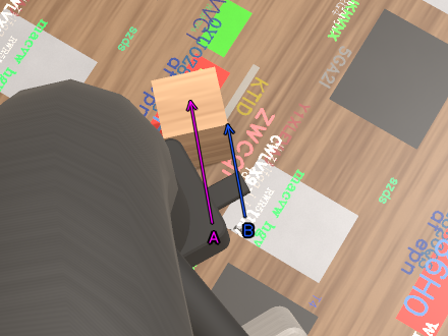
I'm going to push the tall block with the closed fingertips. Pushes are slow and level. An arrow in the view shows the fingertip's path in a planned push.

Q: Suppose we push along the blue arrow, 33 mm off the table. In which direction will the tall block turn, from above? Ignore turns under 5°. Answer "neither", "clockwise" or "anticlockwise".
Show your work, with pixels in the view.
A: The push goes from [245, 216] to [227, 125].
In the view, it goes mostly up.
The center of mass is at [195, 122].
The push's line passes right of the center of mass.
Pushing up, right of the center of mass, turns it counterclockwise.
Answer: anticlockwise
